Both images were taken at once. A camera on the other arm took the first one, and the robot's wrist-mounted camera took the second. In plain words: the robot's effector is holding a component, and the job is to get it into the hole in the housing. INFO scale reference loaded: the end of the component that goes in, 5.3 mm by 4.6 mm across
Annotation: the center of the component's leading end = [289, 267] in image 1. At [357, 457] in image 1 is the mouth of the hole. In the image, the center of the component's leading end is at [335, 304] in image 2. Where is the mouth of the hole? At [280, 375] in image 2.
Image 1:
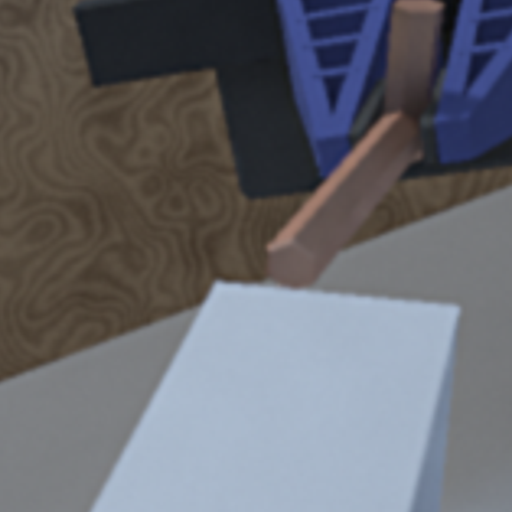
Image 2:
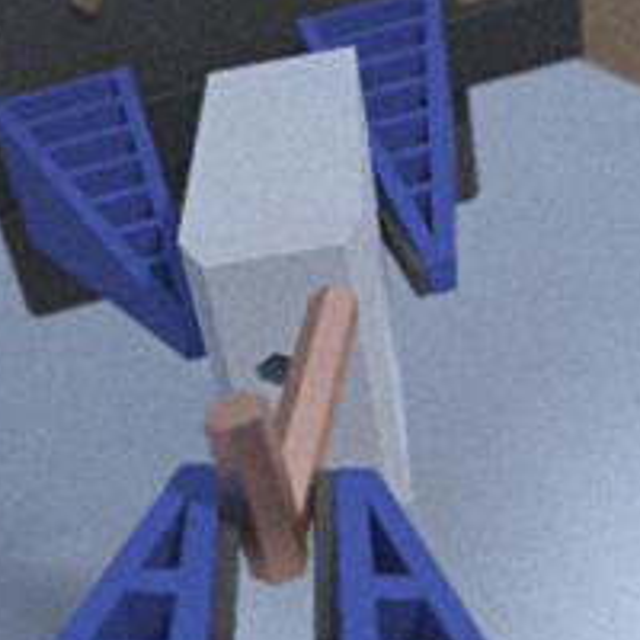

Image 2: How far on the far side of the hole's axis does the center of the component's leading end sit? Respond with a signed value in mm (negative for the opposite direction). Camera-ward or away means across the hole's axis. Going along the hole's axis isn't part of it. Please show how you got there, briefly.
Image 2: tip at [335, 304], hole at [280, 375]
Image 1: tip at [289, 267], hole at [357, 457]
Let g be the gap along the axis, d the offset away from image 2's camera, and s the offset to the right in image 2
s ≈ 5.7 mm
In image 2 it looks -7.3 mm out along the axis: 0.53 g + 0.85 d - 0.03 s = -7.3
In image 1 it looks 14.4 mm out along the axis: 0.57 g - 0.76 d - 0.32 s = 14.4
Solving: g = 9.4 mm, d = -14.3 mm
=> -14.3
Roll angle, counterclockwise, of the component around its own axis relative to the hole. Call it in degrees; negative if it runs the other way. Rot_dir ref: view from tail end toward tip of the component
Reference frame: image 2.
2
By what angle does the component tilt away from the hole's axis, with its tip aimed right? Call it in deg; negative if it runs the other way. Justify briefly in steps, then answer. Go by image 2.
Tip at [335, 304]
30 mm back along its center line: [286, 490]
If it were straight, that would be at [338, 482]
The difference has a component of 51.6 px left
At about 12.12 px/mm, that's 51.6 / 12.12 = 4.3 mm
Its tail end leans asin(4.3 / 30) = 8° that way, so its tip points right
=> 8
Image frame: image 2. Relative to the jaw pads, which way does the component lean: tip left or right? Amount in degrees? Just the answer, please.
9° right
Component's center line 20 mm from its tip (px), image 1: [359, 184]
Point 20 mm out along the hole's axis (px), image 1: [391, 348]
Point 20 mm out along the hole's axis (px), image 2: [275, 481]
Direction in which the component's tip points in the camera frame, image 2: [0.18, -0.65, 0.74]
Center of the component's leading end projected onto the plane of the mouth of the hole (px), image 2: [334, 259]
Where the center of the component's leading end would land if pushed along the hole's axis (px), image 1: [266, 317]
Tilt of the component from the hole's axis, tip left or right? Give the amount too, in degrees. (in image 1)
8° left
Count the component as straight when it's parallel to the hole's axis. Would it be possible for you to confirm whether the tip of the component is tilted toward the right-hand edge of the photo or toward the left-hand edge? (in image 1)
It is tilted toward the left-hand edge.
